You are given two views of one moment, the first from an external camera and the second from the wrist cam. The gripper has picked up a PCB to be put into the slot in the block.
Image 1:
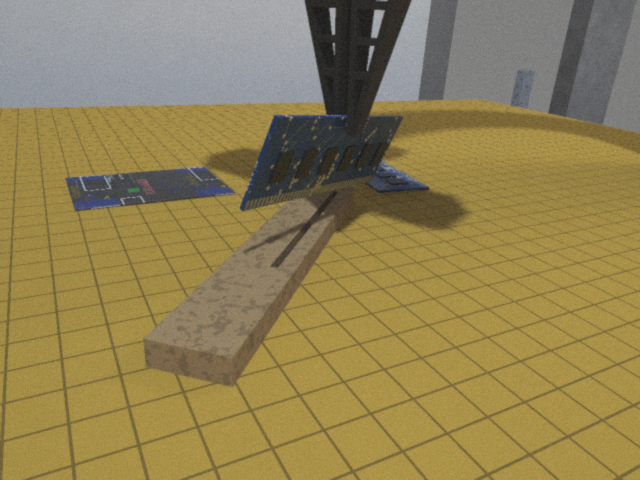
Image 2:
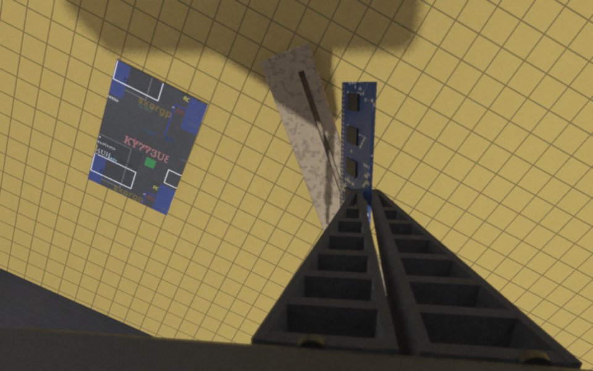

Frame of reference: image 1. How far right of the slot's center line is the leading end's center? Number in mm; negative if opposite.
1.9
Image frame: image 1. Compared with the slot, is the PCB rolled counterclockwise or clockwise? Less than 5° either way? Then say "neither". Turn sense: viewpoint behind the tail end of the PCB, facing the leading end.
clockwise
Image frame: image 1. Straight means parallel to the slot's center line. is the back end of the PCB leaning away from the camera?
no
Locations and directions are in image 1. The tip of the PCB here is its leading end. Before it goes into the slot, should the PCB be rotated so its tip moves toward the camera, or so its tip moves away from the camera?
It should be rotated so its tip moves toward the camera.
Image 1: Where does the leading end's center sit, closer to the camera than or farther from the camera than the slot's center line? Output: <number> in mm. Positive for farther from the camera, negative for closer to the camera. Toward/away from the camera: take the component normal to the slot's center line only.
-8.0
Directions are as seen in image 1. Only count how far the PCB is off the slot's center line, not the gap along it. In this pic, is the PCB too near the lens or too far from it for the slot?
Too near
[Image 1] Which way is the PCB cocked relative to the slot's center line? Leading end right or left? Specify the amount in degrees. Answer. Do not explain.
left, 19°
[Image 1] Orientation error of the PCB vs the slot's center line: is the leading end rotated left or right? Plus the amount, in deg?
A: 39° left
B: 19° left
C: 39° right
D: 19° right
B
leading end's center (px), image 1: [317, 193]
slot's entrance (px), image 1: [310, 222]
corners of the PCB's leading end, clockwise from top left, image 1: [243, 208], [366, 181], [368, 182], [247, 210]
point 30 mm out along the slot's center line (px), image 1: [314, 150]
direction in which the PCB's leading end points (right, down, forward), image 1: [-0.38, 0.81, 0.45]
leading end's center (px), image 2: [341, 177]
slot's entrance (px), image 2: [329, 156]
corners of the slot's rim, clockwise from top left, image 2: [298, 74], [304, 72], [356, 226], [351, 227]
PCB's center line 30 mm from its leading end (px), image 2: [367, 195]
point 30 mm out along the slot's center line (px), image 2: [329, 177]
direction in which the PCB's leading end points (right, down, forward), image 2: [-0.23, -0.27, 0.93]
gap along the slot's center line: 15.3 mm
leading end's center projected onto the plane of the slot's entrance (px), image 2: [341, 166]
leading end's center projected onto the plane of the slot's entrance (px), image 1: [315, 229]
